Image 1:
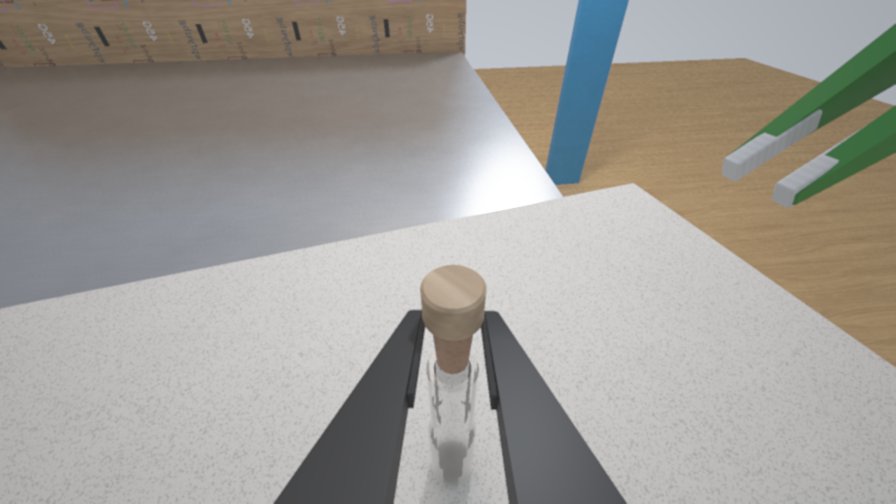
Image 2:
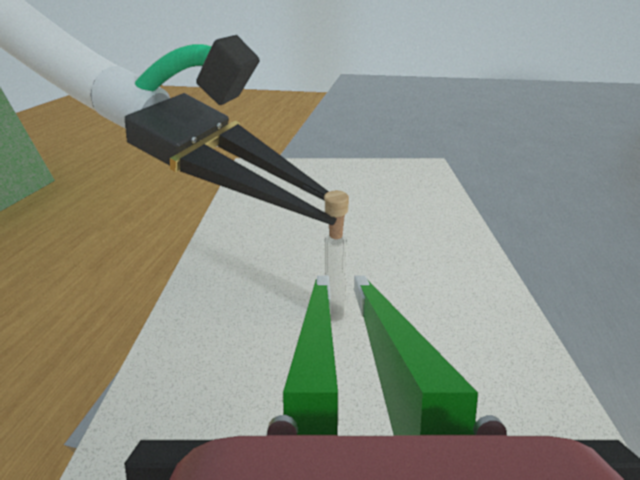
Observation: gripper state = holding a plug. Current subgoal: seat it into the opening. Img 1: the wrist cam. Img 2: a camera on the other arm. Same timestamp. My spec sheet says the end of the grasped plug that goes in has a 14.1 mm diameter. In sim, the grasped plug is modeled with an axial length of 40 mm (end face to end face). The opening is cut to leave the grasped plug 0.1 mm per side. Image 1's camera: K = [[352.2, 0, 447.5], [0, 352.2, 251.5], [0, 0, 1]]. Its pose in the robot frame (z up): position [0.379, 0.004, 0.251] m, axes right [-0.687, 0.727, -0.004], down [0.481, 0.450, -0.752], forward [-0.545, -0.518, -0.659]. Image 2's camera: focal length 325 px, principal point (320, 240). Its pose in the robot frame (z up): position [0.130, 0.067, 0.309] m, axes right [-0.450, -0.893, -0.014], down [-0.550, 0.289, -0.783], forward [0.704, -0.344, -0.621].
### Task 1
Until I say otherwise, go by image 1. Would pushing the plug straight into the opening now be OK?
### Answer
Yes. It's lined up and straight, so push it straight in.
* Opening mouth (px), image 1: (452, 367)
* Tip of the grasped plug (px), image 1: (452, 359)
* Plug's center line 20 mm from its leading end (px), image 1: (453, 326)
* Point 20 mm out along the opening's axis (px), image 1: (452, 336)
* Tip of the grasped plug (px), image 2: (335, 235)
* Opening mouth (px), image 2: (335, 240)
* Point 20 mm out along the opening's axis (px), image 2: (336, 221)
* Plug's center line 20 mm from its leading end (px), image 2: (336, 216)
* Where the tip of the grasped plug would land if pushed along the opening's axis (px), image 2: (335, 240)
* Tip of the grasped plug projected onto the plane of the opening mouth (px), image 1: (452, 367)
